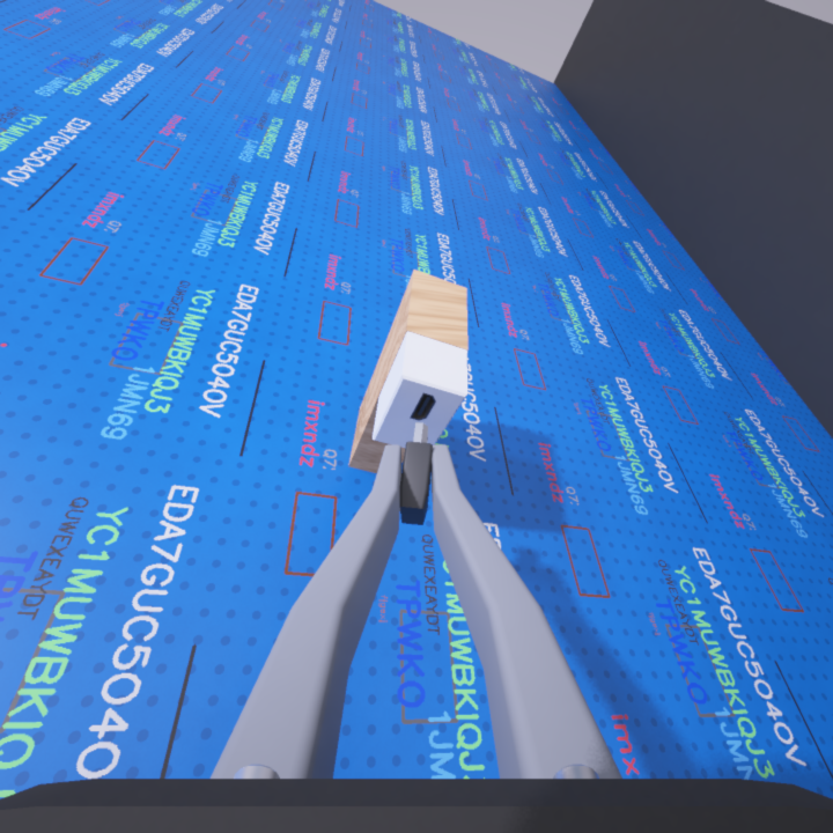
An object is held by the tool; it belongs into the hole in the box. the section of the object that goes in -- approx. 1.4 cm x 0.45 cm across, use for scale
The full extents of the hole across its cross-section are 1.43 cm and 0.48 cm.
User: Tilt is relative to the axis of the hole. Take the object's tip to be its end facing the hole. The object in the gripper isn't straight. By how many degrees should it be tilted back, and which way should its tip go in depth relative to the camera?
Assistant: 7°, tip away from the camera

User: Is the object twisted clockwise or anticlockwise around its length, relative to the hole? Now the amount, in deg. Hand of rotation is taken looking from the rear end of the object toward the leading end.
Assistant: anticlockwise, 19°

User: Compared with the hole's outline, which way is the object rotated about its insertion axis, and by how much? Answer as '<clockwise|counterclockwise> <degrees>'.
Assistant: counterclockwise 19

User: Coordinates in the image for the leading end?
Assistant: (422, 432)

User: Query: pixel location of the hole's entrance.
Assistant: (423, 407)

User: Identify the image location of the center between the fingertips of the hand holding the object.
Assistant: (416, 465)

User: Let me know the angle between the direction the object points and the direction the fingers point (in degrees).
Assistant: 34°

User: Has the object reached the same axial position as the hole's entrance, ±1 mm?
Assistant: no

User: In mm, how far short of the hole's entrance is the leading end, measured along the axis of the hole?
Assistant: 13 mm

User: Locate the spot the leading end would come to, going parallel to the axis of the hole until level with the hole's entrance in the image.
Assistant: (423, 407)

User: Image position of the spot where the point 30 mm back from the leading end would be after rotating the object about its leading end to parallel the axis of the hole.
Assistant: (417, 504)
